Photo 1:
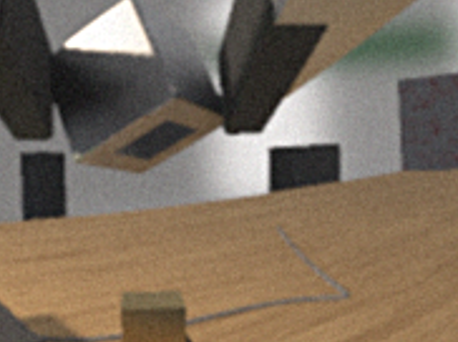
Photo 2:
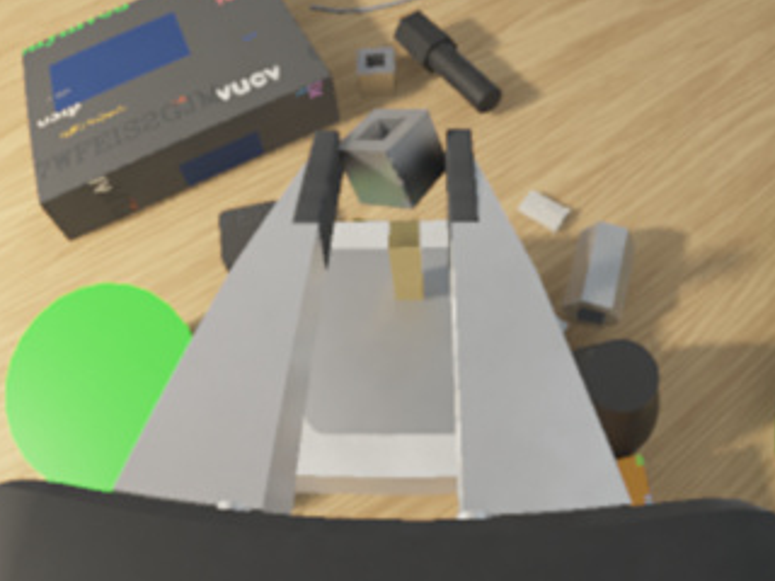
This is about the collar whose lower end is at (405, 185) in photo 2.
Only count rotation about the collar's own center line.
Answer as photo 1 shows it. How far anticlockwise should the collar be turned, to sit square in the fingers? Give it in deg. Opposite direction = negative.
-34
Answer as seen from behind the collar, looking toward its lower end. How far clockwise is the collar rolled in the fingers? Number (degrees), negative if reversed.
+34
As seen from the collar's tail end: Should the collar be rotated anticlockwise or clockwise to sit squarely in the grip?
Anticlockwise
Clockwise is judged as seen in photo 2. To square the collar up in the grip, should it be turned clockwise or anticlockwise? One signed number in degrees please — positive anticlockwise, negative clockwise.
+34
